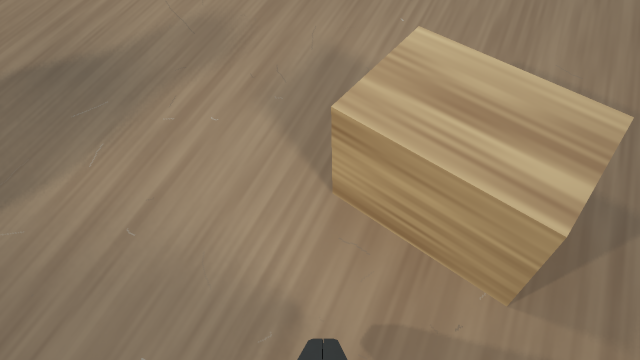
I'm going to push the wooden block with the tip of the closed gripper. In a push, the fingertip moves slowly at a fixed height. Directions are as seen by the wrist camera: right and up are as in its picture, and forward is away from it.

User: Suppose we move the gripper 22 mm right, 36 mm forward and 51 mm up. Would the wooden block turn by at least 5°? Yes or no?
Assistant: Yes

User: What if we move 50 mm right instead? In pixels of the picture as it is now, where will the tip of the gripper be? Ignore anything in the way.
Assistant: [516, 345]
